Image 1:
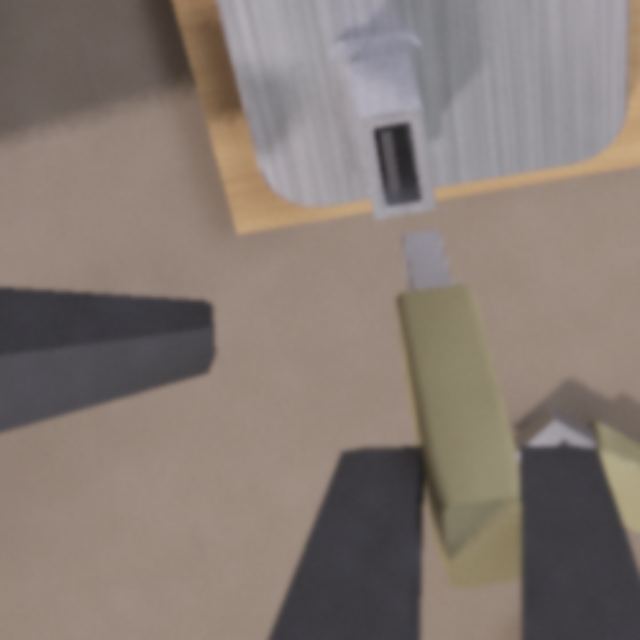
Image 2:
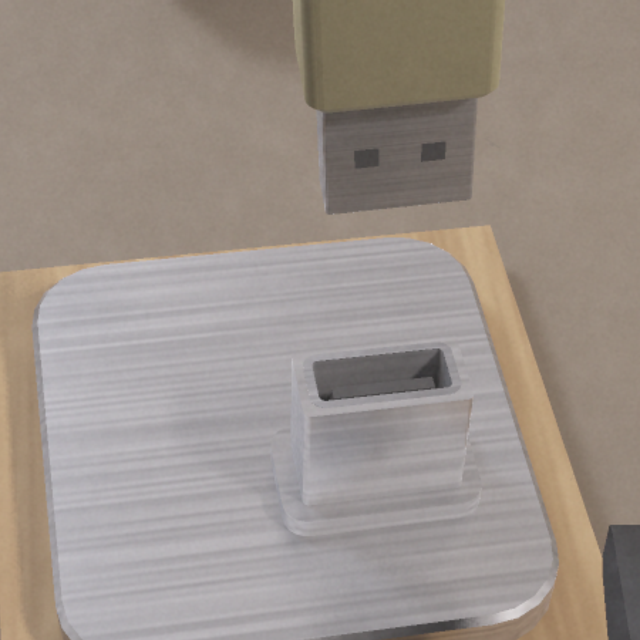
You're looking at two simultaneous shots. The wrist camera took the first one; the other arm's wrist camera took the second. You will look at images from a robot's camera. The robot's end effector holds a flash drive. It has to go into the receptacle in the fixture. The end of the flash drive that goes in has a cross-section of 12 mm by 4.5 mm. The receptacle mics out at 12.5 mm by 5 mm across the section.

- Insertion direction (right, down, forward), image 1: [-0.21, -0.73, 0.65]
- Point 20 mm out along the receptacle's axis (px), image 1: [422, 261]
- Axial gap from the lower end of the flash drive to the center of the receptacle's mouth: 22.1 mm
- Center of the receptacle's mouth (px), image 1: [398, 165]
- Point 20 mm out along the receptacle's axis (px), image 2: [393, 209]
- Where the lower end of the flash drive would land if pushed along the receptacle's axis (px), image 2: [382, 375]
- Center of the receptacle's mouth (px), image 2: [381, 374]
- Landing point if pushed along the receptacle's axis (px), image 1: [397, 165]
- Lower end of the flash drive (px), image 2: [395, 190]
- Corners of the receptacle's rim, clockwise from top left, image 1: [372, 127], [411, 120], [422, 201], [385, 207]
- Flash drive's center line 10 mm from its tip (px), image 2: [395, 91]
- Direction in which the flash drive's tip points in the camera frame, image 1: [-0.19, -0.69, 0.69]
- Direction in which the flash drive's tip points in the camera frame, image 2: [0.01, 0.57, 0.82]
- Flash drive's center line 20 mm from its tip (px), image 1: [448, 382]
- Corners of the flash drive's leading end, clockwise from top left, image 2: [319, 179], [462, 164], [472, 201], [326, 217]
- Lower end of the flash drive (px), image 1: [424, 273]
